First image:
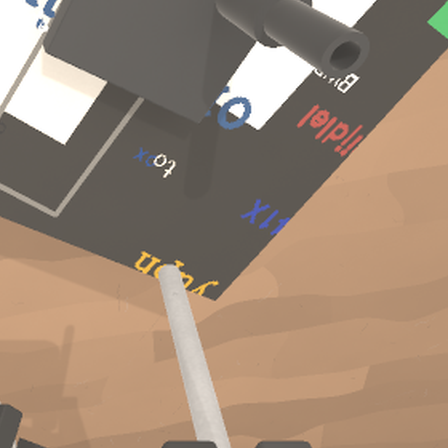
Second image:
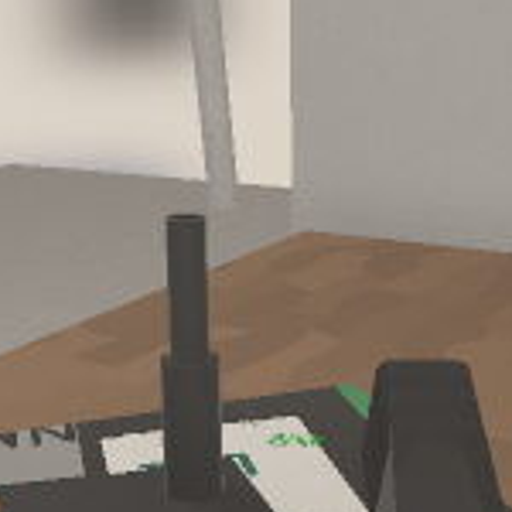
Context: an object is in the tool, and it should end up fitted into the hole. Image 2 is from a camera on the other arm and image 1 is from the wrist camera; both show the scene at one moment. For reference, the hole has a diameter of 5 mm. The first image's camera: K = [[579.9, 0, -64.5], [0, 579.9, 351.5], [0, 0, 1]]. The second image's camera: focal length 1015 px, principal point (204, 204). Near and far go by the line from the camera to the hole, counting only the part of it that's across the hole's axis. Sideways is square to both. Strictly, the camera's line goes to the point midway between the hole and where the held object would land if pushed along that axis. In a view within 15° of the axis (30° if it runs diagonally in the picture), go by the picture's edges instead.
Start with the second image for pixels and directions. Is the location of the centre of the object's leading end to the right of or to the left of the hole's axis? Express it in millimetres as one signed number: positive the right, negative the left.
6.7
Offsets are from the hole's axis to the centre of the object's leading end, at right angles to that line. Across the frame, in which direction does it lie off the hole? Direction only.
right
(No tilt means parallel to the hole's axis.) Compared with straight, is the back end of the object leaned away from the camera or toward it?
Toward the camera
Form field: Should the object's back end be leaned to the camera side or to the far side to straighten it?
The back end should be leaned 3.5° to the far side.
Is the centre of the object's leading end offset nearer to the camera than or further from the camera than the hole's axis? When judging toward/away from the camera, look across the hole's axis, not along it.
Nearer
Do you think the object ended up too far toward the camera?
Yes
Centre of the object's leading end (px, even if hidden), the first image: (167, 269)
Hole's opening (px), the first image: (345, 55)
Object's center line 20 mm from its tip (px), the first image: (182, 326)
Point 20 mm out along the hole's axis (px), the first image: (404, 92)
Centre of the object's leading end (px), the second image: (225, 213)
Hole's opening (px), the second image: (185, 216)
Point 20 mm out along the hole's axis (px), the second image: (182, 114)
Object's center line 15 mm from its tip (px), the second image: (214, 112)
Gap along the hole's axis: 10.1 mm
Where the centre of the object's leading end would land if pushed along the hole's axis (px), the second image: (226, 279)
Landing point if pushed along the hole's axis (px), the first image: (157, 245)
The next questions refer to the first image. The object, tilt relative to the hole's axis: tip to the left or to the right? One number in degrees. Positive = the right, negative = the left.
3.8
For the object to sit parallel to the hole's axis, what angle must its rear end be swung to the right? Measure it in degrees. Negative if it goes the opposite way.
3.8
